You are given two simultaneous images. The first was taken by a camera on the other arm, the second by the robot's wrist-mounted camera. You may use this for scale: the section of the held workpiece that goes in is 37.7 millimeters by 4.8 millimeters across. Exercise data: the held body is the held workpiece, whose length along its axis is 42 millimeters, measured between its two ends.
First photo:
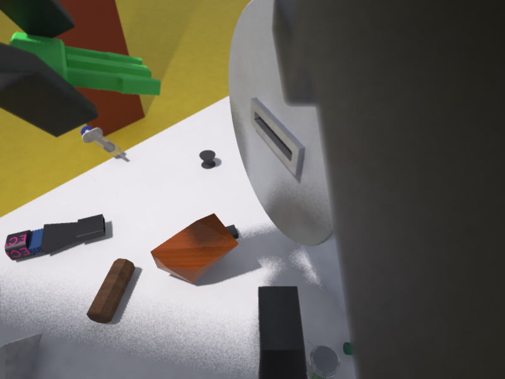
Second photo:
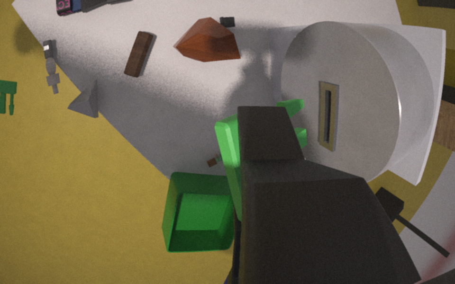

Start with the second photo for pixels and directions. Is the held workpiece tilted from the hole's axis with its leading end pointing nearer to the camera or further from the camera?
Further
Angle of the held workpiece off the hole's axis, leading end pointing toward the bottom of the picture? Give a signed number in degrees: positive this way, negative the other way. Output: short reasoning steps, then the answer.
Leading end at [302, 135]
30 mm back along its center line: [257, 165]
If it were straight, that would be at [242, 154]
The difference has a component of 13.3 px toward the bottom of the picture
At about 2.6 px/mm, that's 13.3 / 2.6 = 5.1 mm
Its rear end leans asin(5.1 / 30) = 10° that way, so its leading end points toward the top of the picture
Answer: -10
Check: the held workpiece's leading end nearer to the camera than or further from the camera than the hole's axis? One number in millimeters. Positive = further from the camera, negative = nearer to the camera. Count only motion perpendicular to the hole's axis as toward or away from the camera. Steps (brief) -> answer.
The second photo: leading end at [302, 135], hole at [327, 117]
The first photo: leading end at [149, 75], hole at [271, 134]
Let g be the gap along the axis, d the offset away from the second photo's camera, and s the offset downward in the second photo
s ≈ 5.1 mm
In the second photo it looks 13.2 mm out along the axis: 0.74 g + 0.67 d - 0.01 s = 13.2
In the first photo it looks -32.4 mm across the axis (down is positive): 0.99 d + 0.12 s = -32.4
Solving: g = 48.1 mm, d = -33.3 mm
Answer: -33.3
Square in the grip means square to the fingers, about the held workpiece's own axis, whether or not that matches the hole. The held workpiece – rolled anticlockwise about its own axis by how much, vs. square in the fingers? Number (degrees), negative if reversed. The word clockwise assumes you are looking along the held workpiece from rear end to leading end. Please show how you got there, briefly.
Across its leading end, its midline runs from [298, 98] to [305, 167]
Square in the fingers, that would run from [314, 104] to [292, 160]
So it's rolled about 27° anticlockwise
Answer: +27
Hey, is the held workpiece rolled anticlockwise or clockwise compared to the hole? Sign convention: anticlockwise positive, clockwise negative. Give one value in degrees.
+6
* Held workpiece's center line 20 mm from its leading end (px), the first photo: [89, 67]
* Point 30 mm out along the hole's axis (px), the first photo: [210, 149]
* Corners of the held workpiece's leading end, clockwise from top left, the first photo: [140, 57], [161, 82], [159, 96], [139, 69]
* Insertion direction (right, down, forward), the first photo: [0.91, -0.27, 0.31]
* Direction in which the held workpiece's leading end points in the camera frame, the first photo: [0.85, -0.05, 0.52]
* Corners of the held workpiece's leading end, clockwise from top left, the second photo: [294, 98], [303, 99], [309, 168], [301, 166]
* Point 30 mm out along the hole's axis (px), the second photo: [293, 128]
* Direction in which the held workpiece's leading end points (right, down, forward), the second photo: [0.77, -0.39, 0.51]
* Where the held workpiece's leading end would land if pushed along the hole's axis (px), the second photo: [365, 114]
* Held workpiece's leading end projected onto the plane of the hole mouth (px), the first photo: [262, 57]
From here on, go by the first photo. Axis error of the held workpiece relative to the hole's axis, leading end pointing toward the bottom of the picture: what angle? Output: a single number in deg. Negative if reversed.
+15
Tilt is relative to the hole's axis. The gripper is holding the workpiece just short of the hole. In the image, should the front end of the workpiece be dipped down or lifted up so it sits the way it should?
up
